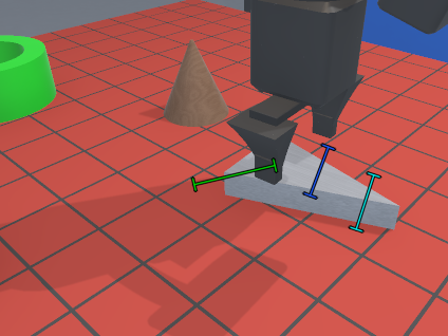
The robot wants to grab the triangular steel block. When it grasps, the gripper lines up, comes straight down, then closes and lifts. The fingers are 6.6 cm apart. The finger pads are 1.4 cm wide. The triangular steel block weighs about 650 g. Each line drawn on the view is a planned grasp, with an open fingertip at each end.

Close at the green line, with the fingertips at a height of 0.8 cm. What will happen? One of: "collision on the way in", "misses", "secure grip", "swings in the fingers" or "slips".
collision on the way in
